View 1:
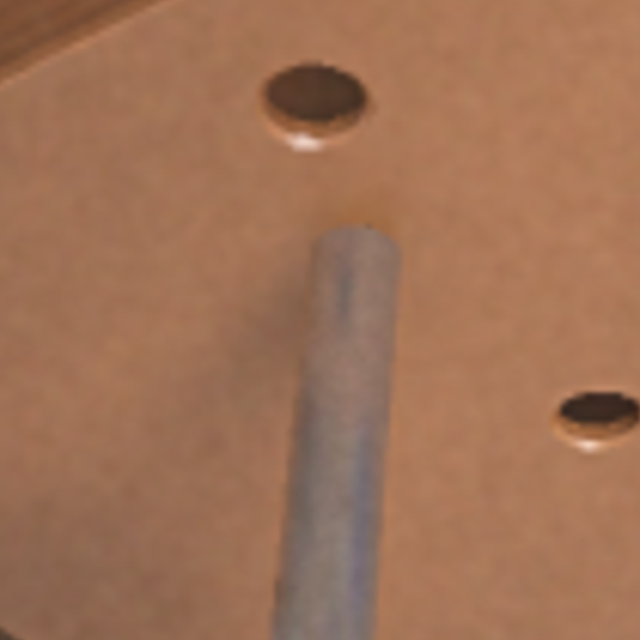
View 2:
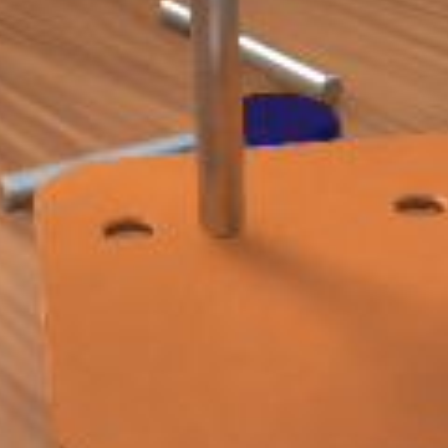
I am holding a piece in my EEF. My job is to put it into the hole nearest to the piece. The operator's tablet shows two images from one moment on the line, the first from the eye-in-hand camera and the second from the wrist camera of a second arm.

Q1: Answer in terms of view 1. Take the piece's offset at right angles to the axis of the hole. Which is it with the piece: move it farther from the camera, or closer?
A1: Move it closer to the camera, 14.5 mm.

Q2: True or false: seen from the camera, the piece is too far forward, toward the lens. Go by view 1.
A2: False

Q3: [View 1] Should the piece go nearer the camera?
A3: Yes

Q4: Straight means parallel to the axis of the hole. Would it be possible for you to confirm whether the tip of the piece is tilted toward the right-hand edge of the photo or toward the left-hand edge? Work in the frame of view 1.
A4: It is tilted toward the right-hand edge.

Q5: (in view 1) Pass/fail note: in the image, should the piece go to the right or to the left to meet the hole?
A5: To the left
